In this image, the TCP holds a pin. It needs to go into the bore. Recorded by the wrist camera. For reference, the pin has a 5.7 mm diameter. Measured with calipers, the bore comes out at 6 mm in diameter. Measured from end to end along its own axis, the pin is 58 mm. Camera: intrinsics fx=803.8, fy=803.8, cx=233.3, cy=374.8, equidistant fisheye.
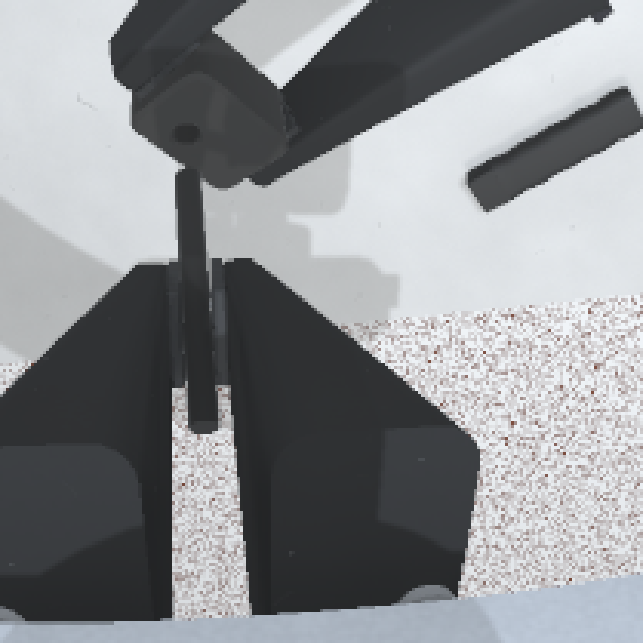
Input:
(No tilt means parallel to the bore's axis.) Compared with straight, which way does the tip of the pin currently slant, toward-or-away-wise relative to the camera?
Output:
Toward the camera
